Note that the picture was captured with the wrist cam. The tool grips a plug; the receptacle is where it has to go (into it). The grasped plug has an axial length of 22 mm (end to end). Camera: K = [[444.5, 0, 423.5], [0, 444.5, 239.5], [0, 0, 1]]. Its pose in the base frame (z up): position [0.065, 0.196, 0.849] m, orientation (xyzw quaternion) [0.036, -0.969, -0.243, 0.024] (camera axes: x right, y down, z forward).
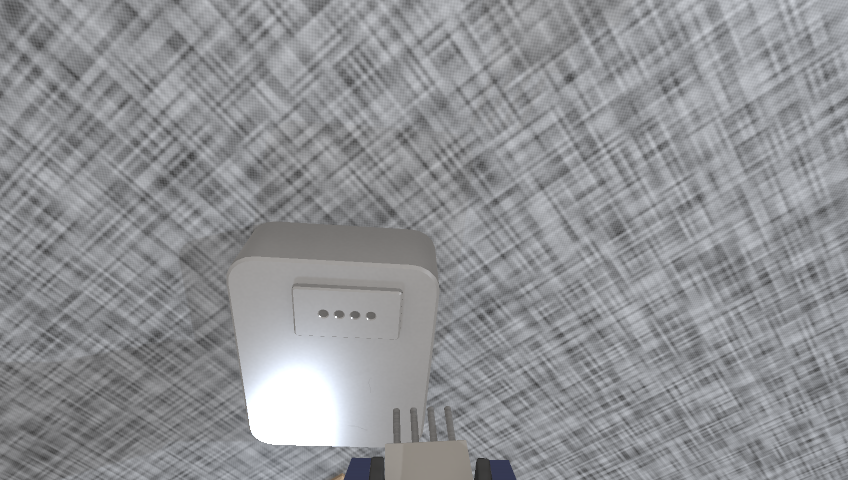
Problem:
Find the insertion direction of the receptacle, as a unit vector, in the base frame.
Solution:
[0.00, 0.00, -1.00]
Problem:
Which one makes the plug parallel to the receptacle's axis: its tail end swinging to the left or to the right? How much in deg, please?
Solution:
Left, 3°
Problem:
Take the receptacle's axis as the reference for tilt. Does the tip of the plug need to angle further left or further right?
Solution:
Further right
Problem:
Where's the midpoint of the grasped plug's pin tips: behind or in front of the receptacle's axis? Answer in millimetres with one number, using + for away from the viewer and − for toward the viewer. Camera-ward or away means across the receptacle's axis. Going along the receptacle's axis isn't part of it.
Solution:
10.7
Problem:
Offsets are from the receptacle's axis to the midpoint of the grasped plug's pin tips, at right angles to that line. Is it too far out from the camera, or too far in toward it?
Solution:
Too far out from the camera, 10.7 mm.
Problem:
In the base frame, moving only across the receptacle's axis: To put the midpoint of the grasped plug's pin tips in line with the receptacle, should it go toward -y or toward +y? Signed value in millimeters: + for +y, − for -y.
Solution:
-11.0
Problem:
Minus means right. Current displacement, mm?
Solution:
-17.3 mm
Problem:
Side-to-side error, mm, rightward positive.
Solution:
17.3 mm
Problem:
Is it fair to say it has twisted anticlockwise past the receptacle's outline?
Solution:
Yes
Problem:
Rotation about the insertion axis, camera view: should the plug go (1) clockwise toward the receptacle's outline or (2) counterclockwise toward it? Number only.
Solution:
1
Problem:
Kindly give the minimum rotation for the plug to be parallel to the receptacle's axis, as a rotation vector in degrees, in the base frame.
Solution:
[0, 3, 0]
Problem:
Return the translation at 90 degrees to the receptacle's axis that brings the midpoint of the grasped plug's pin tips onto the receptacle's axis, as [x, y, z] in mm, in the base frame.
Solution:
[17.1, -11.0, 0.0]
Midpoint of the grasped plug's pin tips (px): [421, 409]
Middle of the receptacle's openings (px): [347, 315]
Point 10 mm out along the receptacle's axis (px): [341, 345]
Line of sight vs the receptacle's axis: 38°
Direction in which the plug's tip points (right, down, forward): [-0.07, -0.47, 0.88]
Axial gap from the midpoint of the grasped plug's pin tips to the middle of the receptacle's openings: 15.7 mm
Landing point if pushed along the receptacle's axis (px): [420, 355]
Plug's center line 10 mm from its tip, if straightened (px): [423, 452]
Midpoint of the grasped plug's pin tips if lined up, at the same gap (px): [337, 366]
